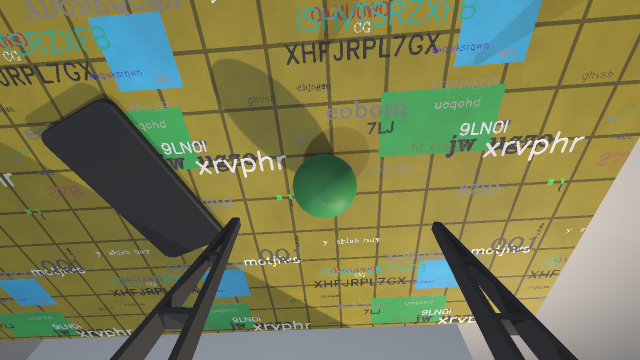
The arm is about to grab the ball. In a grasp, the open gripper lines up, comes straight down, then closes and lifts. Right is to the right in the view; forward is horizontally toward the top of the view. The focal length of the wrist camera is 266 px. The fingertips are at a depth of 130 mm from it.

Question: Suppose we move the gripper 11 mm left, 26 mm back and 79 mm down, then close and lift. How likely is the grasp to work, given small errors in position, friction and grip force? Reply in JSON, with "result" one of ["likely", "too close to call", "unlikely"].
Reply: {"result": "likely"}

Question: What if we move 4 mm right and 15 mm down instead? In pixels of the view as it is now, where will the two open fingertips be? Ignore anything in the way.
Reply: (254, 203) and (429, 207)

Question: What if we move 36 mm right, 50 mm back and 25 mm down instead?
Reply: (315, 255) and (456, 258)
